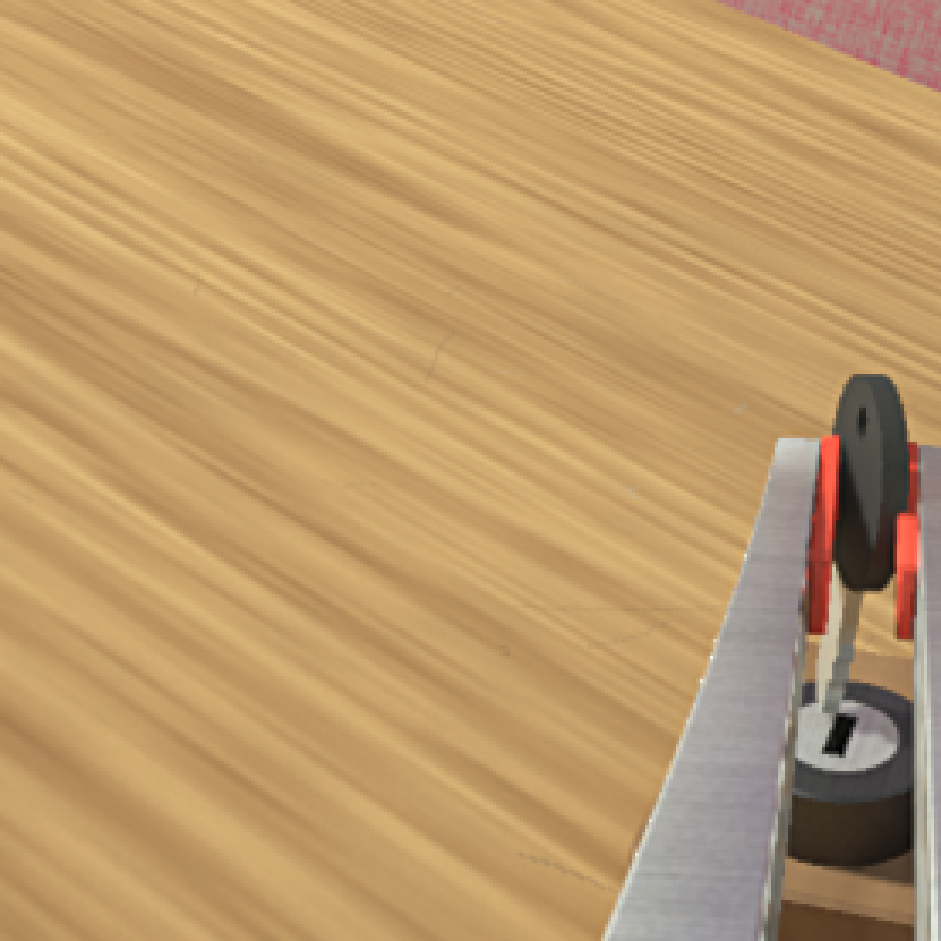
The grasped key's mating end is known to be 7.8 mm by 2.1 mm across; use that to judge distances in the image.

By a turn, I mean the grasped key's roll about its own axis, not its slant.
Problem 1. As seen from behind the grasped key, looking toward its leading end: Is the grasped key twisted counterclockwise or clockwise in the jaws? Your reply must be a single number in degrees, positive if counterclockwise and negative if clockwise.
+14
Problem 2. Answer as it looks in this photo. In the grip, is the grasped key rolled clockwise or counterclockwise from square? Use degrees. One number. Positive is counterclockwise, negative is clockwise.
+14
